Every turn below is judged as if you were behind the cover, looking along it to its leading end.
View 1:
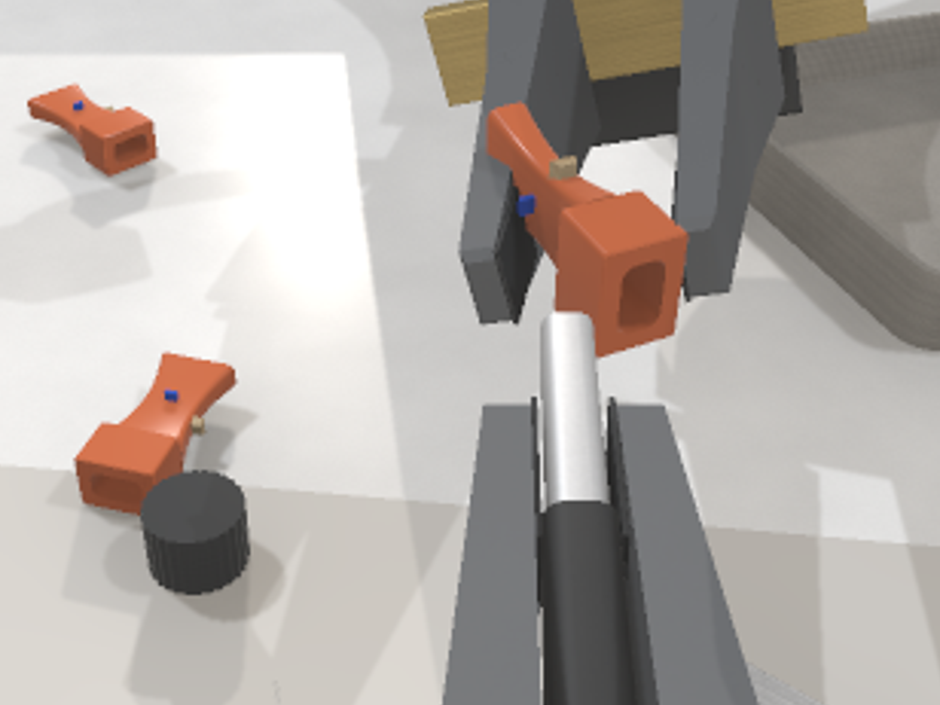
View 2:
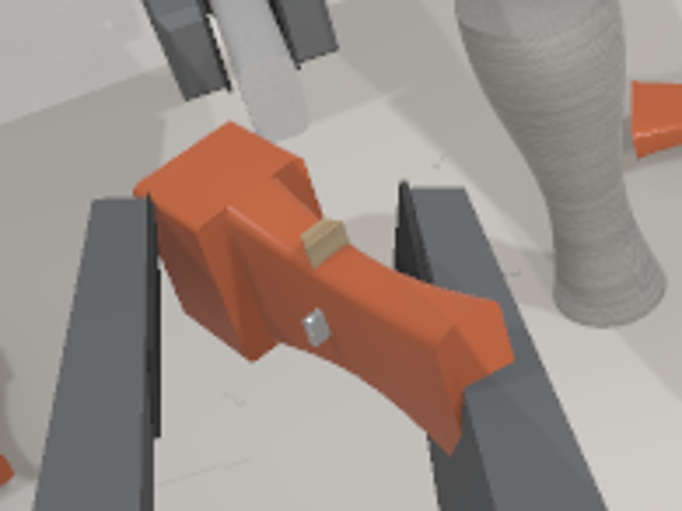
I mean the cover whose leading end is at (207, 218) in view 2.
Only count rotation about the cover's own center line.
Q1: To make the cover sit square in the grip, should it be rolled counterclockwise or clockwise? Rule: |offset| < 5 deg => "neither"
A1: clockwise
